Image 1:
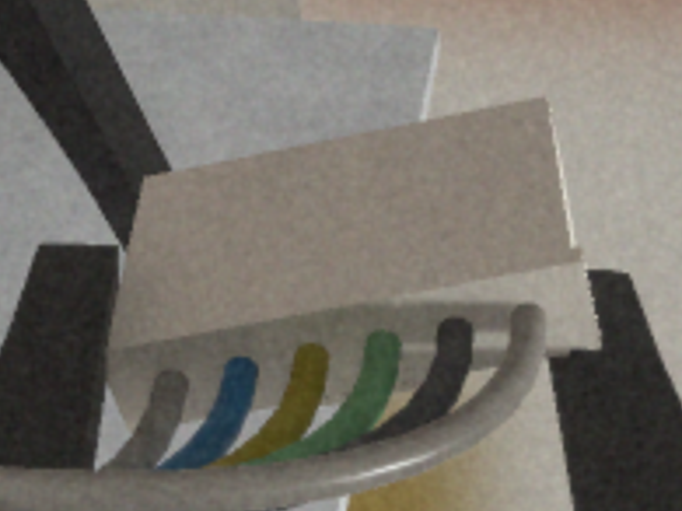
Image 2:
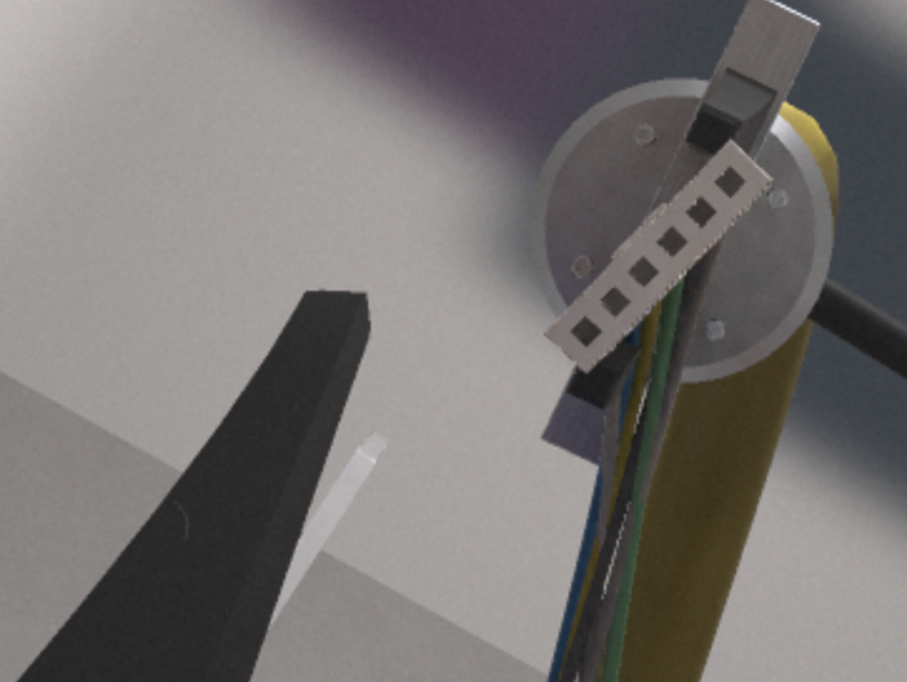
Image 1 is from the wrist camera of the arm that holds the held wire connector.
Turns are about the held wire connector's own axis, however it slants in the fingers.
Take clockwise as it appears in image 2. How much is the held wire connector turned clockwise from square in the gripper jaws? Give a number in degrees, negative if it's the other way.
+18

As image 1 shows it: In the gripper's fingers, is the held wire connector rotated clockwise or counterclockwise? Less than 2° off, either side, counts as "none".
counterclockwise

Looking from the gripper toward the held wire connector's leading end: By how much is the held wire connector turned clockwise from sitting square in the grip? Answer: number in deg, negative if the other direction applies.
-18

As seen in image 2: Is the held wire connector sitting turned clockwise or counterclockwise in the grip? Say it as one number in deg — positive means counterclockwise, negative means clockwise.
-18
